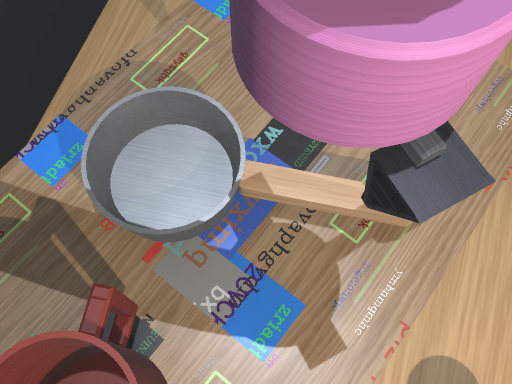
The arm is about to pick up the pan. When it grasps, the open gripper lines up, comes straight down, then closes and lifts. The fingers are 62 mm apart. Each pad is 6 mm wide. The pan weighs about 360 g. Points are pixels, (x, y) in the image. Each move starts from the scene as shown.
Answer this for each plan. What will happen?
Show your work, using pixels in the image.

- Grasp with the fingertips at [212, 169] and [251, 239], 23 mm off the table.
Way in: clear.
The fingers overlap it by 20 mm from their tips.
Width at the pads: 11 mm
Once gripped, the pads press on it about 30° from head-on.
Weight: about 360 g
Center of mass: [184, 174], 44 mm horizontally from the middle of where it's gripped
That's more twist than the pads can resist.
Answer: It swings in the fingers, since they grip too far from its center of mass.

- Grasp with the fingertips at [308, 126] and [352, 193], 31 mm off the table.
Way in: a finger hits the pan at [358, 189].
Answer: A finger hits the pan on the way in.
